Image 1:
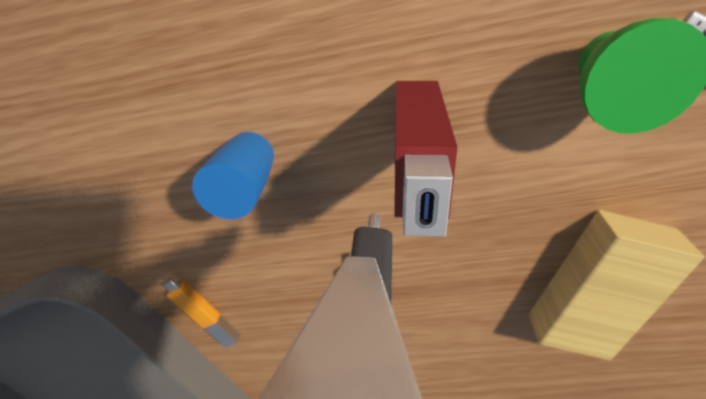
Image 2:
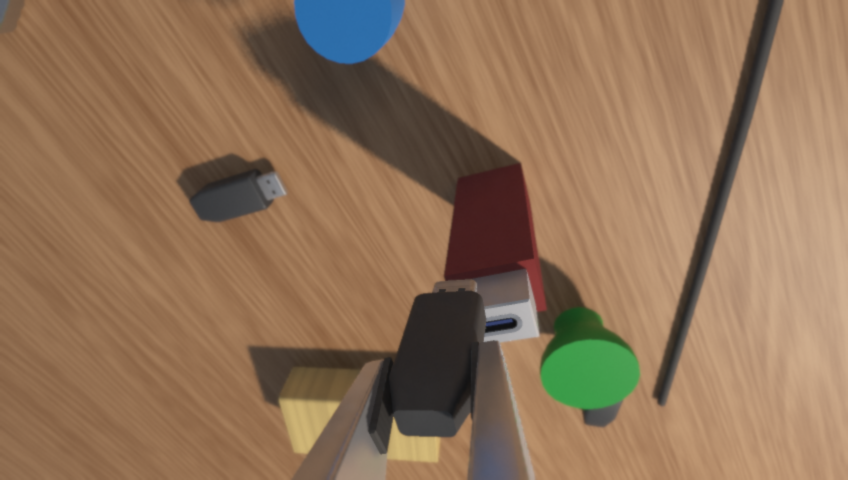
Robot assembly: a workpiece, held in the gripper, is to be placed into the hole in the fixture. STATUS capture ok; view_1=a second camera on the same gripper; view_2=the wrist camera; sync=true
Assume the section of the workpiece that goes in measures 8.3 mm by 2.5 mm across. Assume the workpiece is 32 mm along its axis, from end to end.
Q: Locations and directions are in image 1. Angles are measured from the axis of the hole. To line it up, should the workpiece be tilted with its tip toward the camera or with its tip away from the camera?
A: Tilt it 4° with its tip away from the camera.

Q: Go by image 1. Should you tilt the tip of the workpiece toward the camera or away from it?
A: away

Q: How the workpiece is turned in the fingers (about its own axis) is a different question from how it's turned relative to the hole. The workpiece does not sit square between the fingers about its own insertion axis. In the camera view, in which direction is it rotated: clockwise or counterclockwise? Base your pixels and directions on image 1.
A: Clockwise

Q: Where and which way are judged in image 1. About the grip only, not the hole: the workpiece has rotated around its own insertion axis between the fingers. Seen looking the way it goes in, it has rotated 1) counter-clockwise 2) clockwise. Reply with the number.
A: 2

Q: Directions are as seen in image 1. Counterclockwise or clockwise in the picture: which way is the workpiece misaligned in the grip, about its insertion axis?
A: clockwise

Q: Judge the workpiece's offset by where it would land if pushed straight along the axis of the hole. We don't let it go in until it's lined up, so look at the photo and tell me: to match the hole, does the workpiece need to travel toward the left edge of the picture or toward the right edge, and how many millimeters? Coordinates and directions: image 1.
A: Toward the right edge, 11.8 mm

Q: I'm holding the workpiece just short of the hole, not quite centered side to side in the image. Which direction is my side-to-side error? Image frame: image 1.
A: Leftward.

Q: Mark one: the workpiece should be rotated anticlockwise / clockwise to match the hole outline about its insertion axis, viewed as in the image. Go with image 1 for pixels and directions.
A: anticlockwise

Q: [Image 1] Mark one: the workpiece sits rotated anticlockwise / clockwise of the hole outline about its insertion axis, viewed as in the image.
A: clockwise

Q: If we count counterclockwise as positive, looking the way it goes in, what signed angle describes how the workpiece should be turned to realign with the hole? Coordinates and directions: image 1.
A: 6°

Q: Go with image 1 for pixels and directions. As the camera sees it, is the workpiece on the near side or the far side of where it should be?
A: the far side

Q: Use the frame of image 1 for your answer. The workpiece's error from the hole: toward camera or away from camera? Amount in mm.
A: Away from camera, 4.6 mm.
